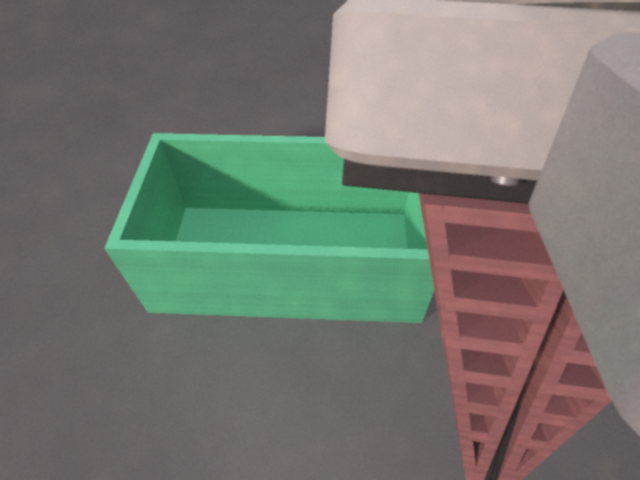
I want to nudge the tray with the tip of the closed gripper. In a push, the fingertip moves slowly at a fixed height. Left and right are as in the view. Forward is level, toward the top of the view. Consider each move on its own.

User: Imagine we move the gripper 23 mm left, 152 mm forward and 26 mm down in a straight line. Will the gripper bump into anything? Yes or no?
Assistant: Yes

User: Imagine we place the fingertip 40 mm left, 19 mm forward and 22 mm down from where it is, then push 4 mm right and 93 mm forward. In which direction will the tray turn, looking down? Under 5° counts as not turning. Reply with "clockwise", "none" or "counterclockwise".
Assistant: counterclockwise

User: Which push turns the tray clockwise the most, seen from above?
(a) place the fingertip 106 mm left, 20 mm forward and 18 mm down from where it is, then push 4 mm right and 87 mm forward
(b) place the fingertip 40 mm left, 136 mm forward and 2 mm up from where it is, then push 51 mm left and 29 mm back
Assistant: (a)

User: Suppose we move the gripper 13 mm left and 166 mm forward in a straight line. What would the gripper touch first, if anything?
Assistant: The tray

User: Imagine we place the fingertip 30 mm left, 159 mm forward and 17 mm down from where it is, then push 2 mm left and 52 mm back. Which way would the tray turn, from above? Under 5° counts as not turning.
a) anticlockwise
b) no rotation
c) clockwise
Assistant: c

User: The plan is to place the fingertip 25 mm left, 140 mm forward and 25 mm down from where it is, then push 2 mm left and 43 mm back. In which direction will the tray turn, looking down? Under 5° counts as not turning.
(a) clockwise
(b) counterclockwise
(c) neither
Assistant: a

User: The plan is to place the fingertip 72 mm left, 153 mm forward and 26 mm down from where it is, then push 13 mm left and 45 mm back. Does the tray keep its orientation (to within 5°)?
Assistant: No

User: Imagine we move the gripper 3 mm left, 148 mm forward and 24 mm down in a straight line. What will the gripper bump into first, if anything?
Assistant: The tray
